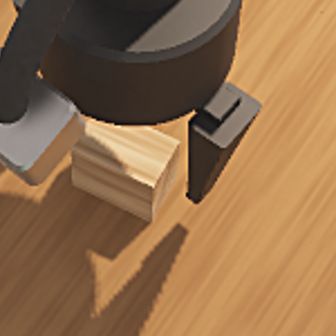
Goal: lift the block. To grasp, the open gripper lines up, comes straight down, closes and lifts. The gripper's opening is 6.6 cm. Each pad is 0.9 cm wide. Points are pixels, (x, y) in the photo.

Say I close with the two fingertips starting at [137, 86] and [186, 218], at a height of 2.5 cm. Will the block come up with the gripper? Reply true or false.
false
